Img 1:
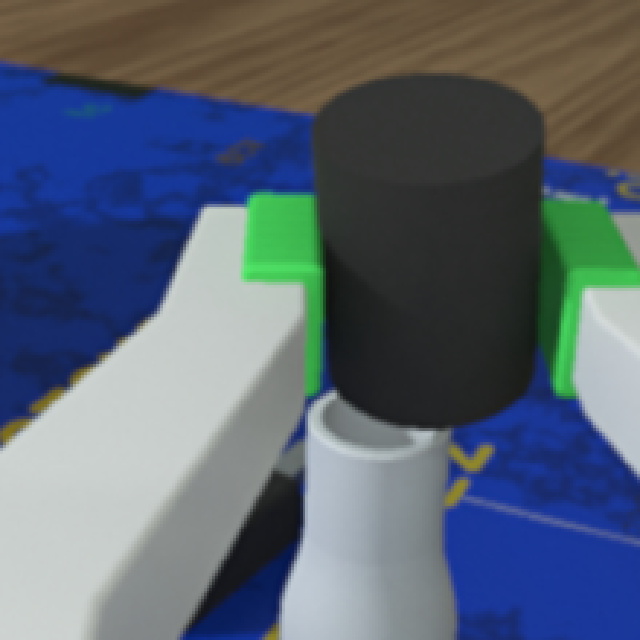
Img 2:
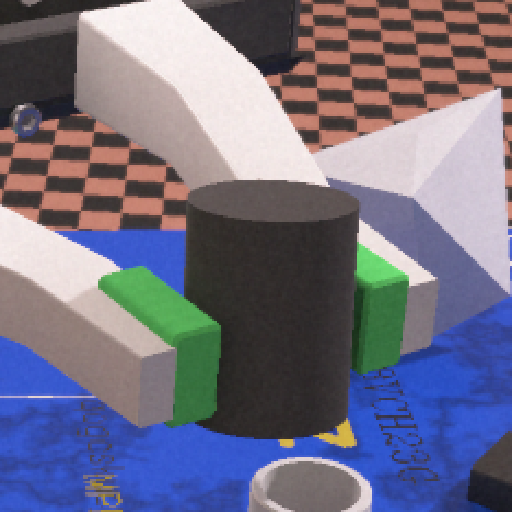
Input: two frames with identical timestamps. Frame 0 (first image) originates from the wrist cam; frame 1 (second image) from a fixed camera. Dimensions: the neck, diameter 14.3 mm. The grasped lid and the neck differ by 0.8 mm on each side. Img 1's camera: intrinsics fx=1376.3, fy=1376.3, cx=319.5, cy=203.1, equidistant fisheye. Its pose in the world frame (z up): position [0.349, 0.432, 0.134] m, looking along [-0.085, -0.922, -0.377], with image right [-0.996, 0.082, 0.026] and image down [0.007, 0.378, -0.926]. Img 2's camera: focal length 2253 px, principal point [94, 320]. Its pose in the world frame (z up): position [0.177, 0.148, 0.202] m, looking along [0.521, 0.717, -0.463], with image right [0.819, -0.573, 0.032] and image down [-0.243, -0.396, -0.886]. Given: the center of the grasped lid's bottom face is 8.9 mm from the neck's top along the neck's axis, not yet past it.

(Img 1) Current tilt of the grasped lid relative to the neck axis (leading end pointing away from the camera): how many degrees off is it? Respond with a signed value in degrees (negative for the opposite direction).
10

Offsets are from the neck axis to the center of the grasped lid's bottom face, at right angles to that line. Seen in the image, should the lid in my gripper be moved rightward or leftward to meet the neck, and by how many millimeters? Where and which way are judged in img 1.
Leftward, 4.6 mm

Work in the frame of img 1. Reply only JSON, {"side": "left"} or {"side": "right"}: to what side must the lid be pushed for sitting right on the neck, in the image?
{"side": "left"}

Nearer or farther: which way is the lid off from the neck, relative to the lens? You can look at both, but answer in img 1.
Nearer

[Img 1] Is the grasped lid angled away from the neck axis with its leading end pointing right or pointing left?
Right

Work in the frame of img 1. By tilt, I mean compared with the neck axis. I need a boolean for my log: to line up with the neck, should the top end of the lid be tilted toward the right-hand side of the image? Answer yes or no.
yes
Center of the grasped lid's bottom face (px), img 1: [431, 363]
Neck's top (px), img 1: [380, 417]
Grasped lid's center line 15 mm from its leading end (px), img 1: [430, 228]
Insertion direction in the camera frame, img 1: [-0.03, 0.93, 0.38]
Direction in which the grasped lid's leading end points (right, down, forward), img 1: [0.06, 0.85, 0.52]
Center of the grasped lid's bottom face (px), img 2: [263, 411]
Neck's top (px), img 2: [311, 487]
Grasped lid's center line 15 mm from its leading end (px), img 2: [269, 287]
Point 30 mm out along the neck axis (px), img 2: [332, 257]
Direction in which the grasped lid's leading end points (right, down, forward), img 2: [-0.02, 0.96, 0.29]
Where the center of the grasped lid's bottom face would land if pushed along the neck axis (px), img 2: [258, 476]
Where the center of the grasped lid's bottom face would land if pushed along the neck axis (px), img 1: [426, 444]
